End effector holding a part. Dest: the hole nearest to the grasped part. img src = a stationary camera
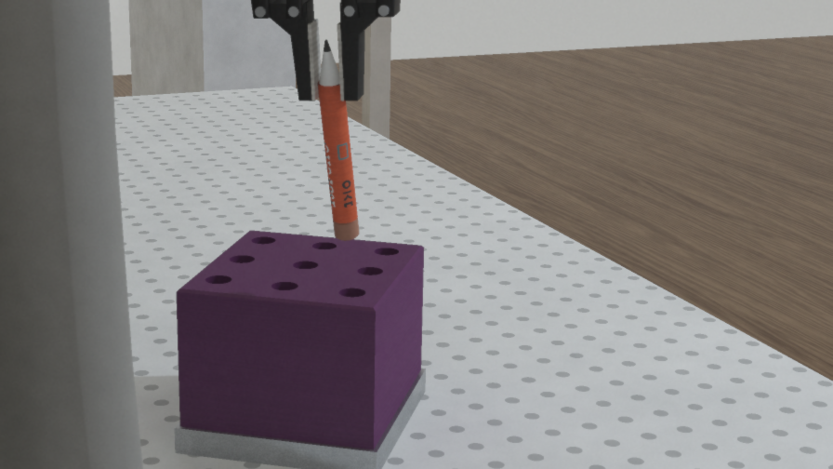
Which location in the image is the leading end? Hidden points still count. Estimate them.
(347, 235)
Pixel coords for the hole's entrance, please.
(352, 292)
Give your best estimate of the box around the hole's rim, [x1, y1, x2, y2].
[338, 288, 365, 297]
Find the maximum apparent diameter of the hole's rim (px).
27 px
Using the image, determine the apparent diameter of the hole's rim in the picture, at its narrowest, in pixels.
9 px
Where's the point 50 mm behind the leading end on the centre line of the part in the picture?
(336, 139)
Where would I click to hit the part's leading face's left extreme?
(336, 236)
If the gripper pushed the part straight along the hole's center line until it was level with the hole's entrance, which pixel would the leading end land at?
(346, 291)
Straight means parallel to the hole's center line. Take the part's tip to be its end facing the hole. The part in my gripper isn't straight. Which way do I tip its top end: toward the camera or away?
Away from the camera.
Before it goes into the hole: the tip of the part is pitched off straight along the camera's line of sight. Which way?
Away from the lens
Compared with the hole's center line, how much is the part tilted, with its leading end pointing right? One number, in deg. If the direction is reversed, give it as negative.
+6
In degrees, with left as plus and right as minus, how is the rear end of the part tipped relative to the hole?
+6°
